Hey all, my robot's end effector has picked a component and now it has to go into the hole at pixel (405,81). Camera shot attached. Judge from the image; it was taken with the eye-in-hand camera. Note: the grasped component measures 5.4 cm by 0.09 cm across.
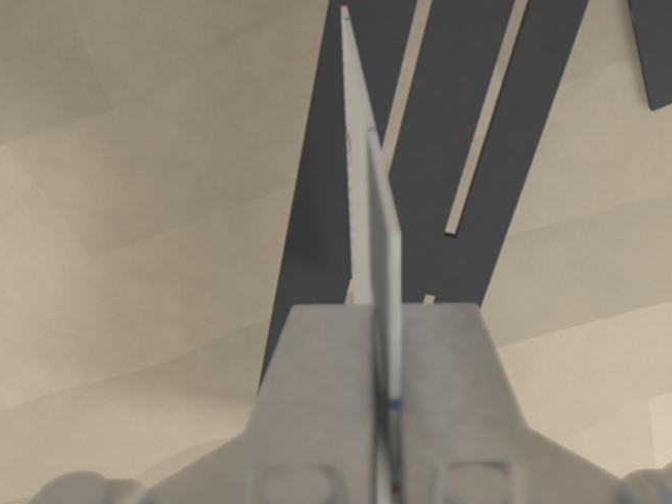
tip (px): (349,162)
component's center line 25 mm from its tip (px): (357,219)
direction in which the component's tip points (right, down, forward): [-0.11, -0.59, 0.80]
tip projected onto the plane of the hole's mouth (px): (350,153)
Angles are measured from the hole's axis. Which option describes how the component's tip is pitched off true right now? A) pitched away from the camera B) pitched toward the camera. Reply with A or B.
B
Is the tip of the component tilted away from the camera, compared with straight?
No
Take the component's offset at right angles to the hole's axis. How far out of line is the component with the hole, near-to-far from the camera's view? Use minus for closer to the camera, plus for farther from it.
+12.4 mm
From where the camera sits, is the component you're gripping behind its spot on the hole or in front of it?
Behind
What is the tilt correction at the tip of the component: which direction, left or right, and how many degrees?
Right, 3°
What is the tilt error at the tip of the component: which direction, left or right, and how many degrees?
Left, 3°
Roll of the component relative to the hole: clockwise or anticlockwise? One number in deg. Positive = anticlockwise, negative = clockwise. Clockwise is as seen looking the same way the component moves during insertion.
+14
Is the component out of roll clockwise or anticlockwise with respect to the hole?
anticlockwise
